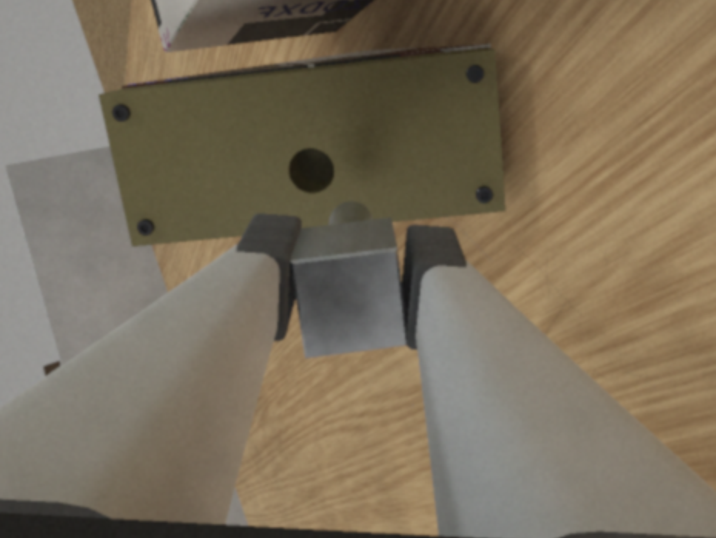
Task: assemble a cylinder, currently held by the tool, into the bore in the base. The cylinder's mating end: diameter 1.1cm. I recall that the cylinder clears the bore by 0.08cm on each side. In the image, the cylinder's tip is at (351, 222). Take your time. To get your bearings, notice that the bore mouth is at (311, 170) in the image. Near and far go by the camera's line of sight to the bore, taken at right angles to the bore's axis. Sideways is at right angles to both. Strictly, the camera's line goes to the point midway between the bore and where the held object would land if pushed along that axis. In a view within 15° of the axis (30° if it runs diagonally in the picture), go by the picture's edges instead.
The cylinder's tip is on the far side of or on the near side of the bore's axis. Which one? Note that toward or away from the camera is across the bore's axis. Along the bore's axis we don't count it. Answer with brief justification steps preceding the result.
Leading end at (351, 222), bore at (311, 170)
Gap along the axis ≈ 17.7 mm
Pushed straight in, it lands at (357, 203)
Its miss has a component of 9.7 px to the far side
Scale that way ≈ 3.52 px/mm
Offset = 9.7 / 3.52 = 2.8 mm
So: Far side
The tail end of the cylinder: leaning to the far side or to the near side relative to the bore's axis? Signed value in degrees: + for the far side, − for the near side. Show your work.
Leading end at (351, 222)
50 mm back along its center line: (350, 302)
If it were straight, that would be at (324, 307)
The difference has a component of 15.3 px to the near side
At about 5.25 px/mm, that's 15.3 / 5.25 = 2.9 mm
Its tail end leans asin(2.9 / 50) = 3° that way, so its leading end points to the far side
So: -3
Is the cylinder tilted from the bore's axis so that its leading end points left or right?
Left
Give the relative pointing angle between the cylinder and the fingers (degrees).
2°
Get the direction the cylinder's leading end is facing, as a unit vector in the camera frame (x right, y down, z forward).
[-0.04, -0.24, 0.97]
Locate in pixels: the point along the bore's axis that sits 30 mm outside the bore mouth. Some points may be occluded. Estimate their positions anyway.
(291, 200)
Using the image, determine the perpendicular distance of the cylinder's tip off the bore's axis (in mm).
15.4 mm
